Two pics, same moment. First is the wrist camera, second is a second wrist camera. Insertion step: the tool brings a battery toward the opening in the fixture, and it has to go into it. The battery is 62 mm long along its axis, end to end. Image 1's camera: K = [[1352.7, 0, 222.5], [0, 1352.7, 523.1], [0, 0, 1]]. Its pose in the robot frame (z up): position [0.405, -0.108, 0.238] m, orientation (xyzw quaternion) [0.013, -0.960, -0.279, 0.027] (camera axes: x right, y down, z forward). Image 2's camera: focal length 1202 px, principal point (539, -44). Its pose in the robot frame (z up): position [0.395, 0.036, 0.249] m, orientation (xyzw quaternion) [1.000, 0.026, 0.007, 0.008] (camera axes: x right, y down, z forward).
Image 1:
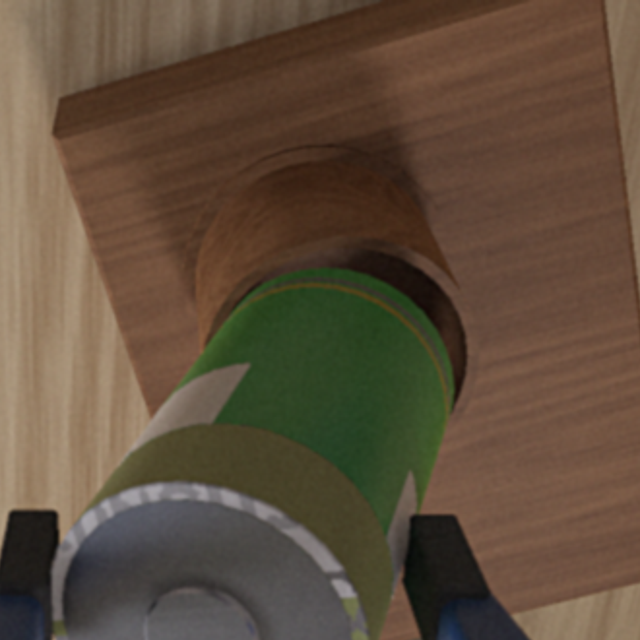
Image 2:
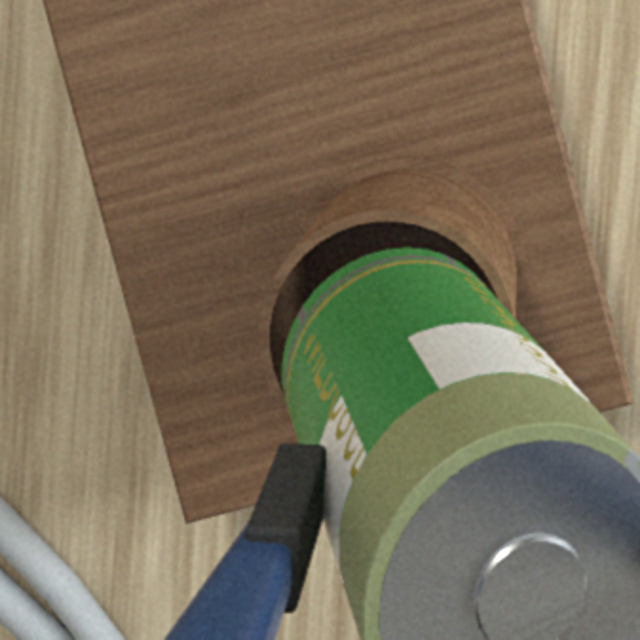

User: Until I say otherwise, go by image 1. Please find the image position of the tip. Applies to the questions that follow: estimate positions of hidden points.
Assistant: (331, 384)
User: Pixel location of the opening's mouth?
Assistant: (340, 369)
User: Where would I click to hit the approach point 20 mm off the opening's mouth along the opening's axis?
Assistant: (359, 438)
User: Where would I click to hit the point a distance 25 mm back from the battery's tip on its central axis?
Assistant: (288, 467)
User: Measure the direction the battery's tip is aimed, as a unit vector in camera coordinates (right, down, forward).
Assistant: [0.27, -0.49, 0.83]
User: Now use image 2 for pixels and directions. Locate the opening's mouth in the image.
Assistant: (387, 338)
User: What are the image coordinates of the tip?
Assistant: (395, 358)
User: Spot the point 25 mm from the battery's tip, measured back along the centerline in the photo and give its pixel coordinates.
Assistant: (438, 432)
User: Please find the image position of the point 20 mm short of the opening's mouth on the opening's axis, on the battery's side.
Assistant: (370, 387)
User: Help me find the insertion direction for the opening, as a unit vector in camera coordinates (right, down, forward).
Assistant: [-0.01, -0.02, 1.00]
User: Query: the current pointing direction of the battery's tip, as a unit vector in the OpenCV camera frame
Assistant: [-0.33, -0.06, 0.94]
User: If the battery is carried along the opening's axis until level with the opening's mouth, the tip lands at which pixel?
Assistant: (400, 344)
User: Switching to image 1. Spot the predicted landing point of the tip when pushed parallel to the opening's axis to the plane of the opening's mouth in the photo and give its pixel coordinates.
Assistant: (326, 363)
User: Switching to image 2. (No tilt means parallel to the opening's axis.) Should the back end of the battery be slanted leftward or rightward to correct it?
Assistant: It should be slanted leftward.
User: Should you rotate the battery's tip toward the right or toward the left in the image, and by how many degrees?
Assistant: Toward the right, 18°
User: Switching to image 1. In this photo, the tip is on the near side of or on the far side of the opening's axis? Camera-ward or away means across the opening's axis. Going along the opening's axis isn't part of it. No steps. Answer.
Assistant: Near side
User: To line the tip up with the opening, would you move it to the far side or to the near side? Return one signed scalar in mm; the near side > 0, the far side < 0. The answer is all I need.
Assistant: -1.4
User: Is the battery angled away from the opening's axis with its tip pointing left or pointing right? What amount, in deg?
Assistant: 17° right
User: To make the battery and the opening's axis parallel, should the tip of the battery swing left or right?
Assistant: Left
